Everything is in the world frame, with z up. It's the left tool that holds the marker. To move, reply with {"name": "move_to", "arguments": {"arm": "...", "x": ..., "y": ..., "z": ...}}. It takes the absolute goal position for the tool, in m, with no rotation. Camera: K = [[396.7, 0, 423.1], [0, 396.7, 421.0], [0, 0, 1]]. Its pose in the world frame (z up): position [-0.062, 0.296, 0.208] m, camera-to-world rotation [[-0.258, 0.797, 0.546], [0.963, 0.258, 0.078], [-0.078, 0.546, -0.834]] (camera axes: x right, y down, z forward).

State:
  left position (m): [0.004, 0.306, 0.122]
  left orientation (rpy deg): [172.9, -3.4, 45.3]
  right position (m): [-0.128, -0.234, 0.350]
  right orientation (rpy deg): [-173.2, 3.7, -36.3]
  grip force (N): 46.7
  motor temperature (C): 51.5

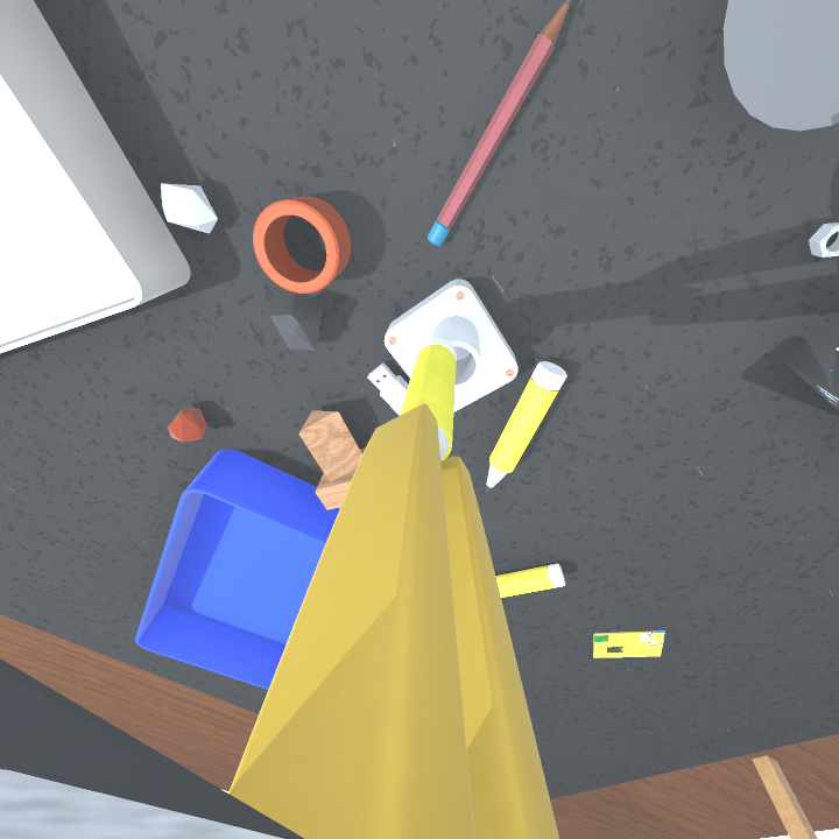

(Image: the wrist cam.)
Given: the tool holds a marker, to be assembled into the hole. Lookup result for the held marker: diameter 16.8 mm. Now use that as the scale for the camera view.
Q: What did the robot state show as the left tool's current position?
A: [0.004, 0.306, 0.122]
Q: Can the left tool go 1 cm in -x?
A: {"name": "move_to", "arguments": {"arm": "left", "x": -0.006, "y": 0.306, "z": 0.122}}
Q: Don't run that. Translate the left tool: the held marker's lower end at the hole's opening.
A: {"name": "move_to", "arguments": {"arm": "left", "x": 0.007, "y": 0.315, "z": 0.121}}
